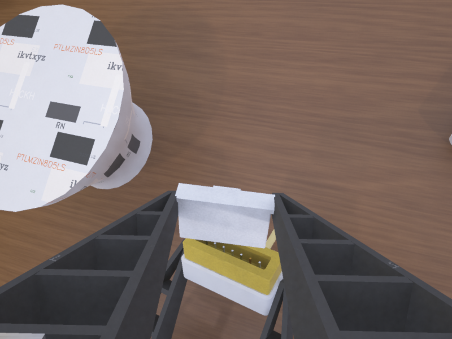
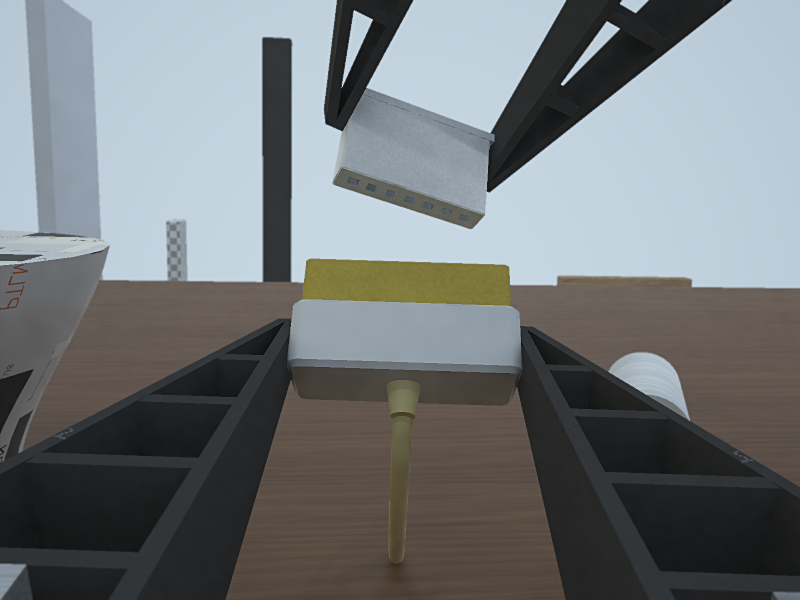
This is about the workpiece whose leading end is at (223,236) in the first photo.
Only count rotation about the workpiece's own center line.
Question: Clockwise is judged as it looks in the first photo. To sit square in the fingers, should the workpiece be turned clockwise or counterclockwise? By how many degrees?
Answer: counterclockwise, 6.8 degrees

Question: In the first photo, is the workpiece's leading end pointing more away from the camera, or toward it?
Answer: away

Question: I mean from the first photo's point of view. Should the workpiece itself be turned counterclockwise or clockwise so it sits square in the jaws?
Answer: counterclockwise
